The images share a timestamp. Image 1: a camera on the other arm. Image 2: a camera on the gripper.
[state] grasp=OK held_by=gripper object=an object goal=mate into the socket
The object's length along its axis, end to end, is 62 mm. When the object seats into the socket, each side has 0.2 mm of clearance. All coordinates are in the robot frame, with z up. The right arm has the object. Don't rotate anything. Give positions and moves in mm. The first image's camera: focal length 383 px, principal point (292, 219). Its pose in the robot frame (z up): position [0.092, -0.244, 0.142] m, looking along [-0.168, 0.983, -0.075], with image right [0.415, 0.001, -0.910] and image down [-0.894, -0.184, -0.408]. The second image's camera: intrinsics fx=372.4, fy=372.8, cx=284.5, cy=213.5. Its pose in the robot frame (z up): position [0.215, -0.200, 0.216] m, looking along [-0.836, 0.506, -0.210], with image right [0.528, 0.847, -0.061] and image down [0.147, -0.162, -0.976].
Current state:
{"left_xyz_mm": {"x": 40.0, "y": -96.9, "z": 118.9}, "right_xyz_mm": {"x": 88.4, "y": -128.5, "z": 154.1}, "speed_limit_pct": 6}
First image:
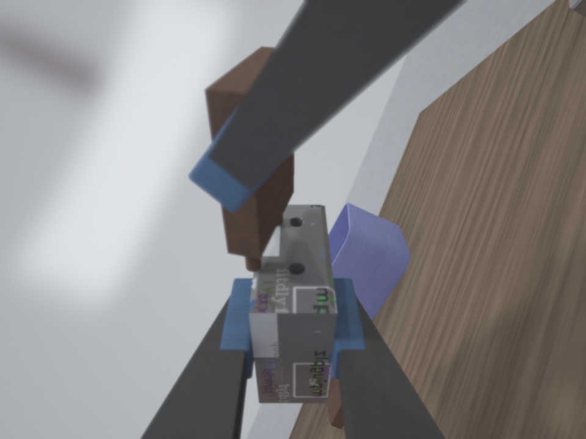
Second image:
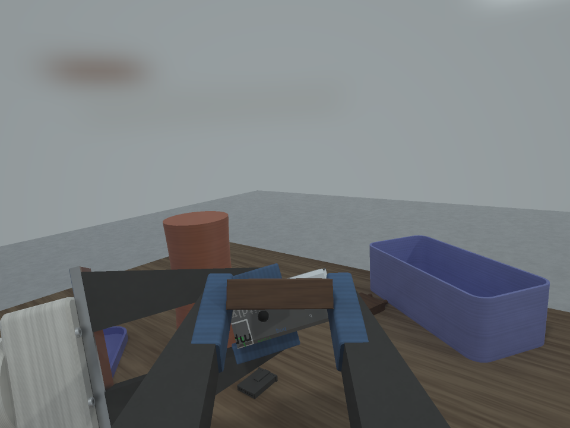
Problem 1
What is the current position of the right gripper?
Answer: {"x": 88.4, "y": -128.5, "z": 154.1}
